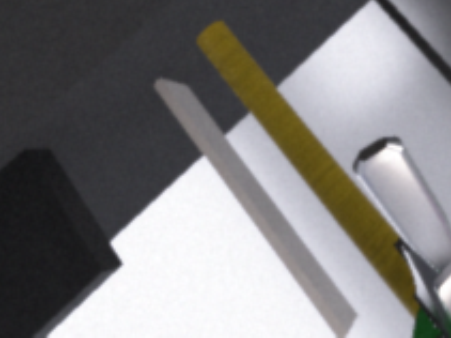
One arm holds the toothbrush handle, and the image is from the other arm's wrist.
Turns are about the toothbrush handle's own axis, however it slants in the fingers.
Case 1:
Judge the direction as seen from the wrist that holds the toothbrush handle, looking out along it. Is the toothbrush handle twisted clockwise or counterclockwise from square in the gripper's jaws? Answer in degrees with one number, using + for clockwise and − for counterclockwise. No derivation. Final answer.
-15
